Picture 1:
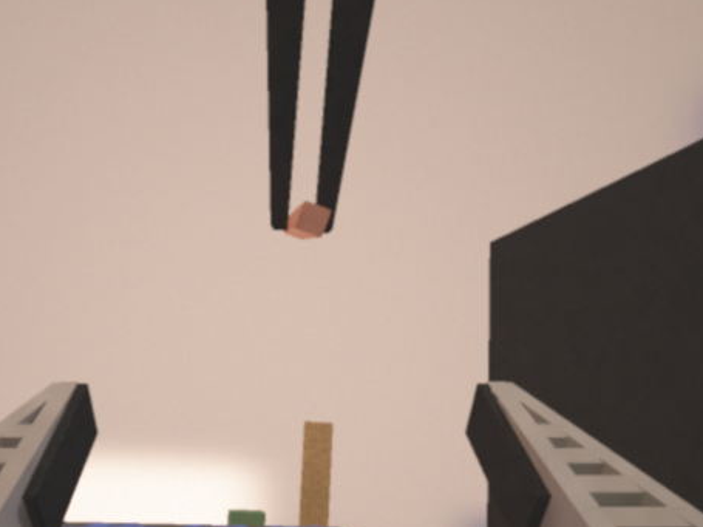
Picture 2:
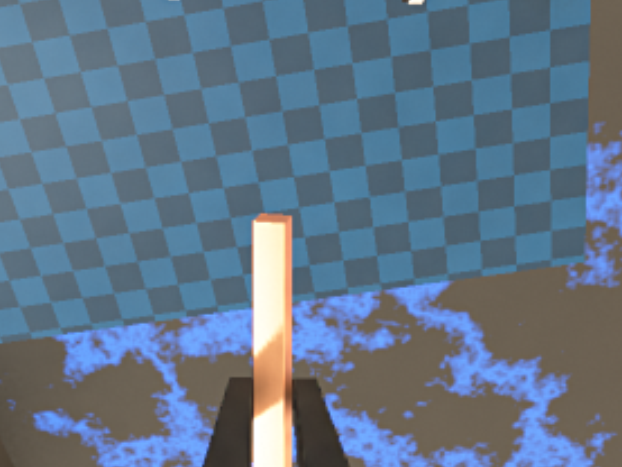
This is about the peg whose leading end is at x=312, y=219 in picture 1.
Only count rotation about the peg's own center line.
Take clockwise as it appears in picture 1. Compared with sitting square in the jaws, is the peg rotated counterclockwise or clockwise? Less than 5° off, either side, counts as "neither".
Clockwise
